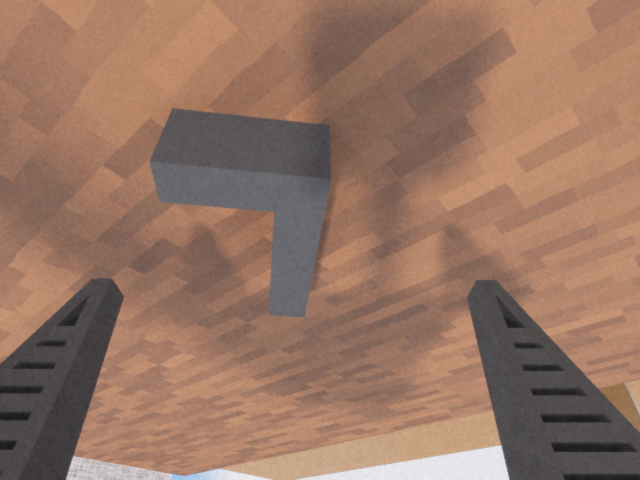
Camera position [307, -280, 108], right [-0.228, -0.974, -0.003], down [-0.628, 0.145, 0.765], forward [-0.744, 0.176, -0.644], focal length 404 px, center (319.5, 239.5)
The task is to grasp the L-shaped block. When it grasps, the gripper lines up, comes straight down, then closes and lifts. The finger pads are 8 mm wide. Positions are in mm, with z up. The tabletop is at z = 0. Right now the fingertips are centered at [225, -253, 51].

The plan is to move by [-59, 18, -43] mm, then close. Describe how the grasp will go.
It's held firmly, and lifts cleanly.
